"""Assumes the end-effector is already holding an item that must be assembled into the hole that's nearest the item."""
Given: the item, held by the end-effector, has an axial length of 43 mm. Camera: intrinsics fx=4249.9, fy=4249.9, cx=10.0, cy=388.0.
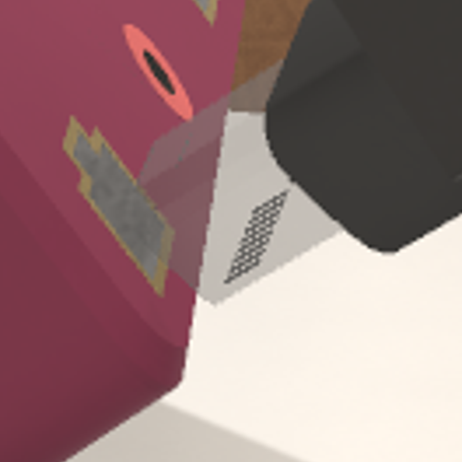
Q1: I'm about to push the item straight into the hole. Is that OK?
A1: No. Swing the item's back end 27.1° away from the viewer, pivoting on its leading end. Twist it 10.8° clockwise, as seen from its back end. Move the item 3.2 mm toward the top of the picture and 0.5 mm toward the viewer. Then slide it straight in.
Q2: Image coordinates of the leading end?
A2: (199, 218)
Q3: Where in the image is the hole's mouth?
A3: (127, 210)
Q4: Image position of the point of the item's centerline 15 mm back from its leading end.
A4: (352, 125)
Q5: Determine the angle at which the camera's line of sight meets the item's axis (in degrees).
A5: 50.2°
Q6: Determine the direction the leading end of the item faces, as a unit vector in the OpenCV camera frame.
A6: [-0.63, 0.37, 0.68]
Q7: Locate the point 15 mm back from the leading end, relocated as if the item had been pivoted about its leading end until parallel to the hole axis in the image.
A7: (383, 94)
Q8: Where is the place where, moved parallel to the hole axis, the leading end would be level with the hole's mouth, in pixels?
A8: (155, 249)
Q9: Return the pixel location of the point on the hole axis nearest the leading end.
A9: (171, 180)
